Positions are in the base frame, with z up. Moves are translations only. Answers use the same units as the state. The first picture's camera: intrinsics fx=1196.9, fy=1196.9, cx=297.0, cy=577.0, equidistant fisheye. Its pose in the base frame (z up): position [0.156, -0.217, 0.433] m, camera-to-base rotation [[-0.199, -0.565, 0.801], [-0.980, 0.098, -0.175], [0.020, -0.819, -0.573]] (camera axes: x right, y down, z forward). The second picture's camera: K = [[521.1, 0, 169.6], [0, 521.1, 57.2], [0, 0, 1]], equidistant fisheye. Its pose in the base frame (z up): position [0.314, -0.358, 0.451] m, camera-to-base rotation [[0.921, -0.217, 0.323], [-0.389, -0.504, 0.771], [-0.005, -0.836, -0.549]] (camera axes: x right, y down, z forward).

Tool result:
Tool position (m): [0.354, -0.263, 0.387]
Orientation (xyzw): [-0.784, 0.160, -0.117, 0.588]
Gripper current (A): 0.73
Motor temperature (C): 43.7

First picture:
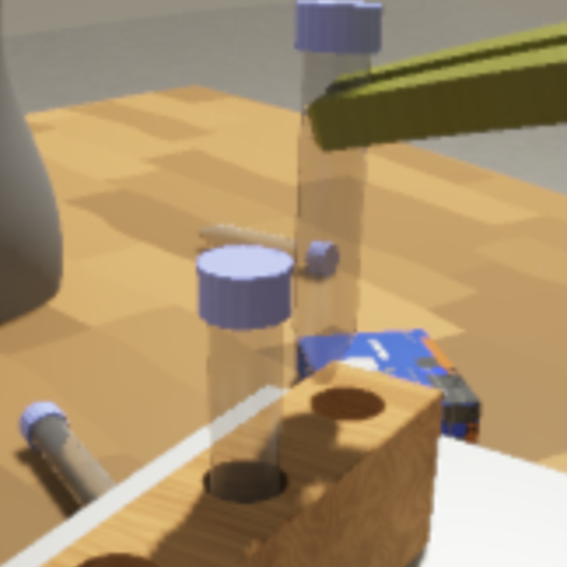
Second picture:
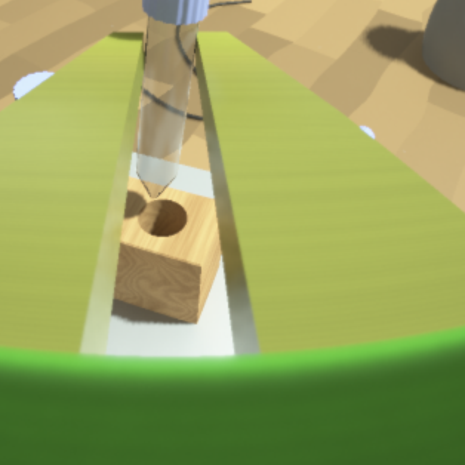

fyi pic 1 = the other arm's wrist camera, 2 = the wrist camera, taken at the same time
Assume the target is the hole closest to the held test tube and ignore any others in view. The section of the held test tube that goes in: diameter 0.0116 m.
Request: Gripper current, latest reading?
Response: 0.73 A
